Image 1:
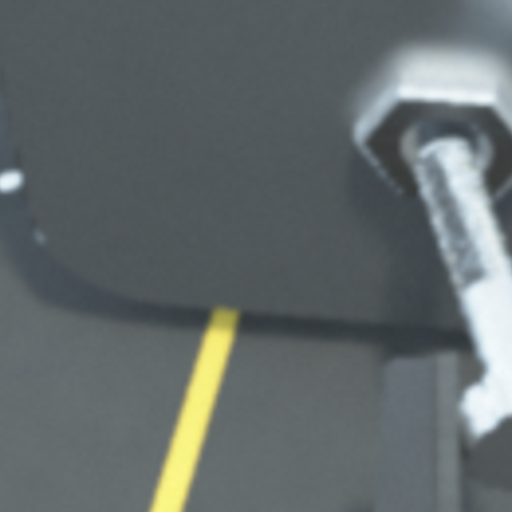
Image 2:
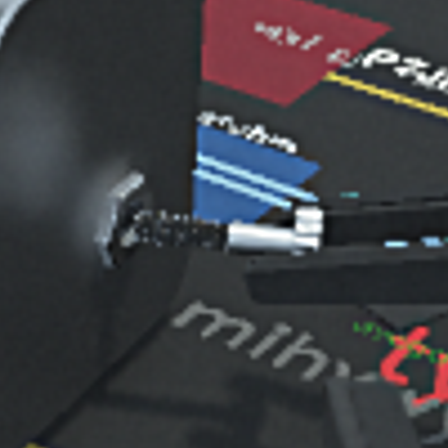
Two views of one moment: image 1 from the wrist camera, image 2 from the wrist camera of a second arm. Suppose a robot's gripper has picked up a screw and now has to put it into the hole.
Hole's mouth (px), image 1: [446, 150]
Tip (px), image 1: [443, 158]
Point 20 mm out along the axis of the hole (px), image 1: [418, 350]
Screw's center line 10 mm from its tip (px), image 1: [476, 253]
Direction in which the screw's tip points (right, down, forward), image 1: [-0.27, -0.69, 0.68]
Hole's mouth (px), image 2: [131, 223]
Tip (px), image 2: [136, 225]
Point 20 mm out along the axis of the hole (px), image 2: [246, 262]
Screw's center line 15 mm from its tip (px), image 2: [233, 237]
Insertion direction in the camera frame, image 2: [-0.83, -0.25, 0.49]
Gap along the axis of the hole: 1.0 mm
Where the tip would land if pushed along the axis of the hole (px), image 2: [131, 223]
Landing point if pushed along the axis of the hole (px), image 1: [444, 150]
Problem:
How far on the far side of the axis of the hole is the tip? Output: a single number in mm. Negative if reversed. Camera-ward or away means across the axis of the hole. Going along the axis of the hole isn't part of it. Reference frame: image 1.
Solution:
0.0
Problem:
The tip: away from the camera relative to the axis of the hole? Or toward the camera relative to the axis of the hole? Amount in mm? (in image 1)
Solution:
0.0 mm
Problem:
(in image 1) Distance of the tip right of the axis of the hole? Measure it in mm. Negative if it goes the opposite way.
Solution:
-0.2
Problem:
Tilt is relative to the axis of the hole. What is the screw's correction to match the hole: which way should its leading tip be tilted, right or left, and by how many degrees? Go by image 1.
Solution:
Right, 21 degrees
